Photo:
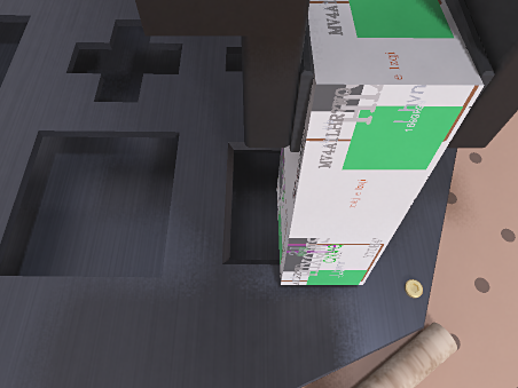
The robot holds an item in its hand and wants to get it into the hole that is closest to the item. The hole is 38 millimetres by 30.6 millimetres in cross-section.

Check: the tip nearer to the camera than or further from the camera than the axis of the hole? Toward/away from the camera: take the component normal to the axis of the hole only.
nearer

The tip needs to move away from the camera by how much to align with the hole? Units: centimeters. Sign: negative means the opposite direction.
+0.98

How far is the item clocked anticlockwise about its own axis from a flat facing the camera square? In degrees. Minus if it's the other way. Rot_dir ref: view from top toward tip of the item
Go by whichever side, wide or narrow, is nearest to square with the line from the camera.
+20

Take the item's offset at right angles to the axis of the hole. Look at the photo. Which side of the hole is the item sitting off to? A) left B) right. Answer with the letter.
B

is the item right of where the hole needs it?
yes

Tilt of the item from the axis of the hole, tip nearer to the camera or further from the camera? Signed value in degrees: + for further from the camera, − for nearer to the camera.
-5

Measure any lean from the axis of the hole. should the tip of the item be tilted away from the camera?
yes

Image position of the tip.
(316,233)

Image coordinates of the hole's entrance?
(279,198)

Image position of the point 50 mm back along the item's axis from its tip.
(346,131)

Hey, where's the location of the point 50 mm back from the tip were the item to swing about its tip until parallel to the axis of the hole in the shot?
(347,149)

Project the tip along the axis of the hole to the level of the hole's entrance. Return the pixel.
(315,238)

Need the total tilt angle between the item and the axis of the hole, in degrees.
5°
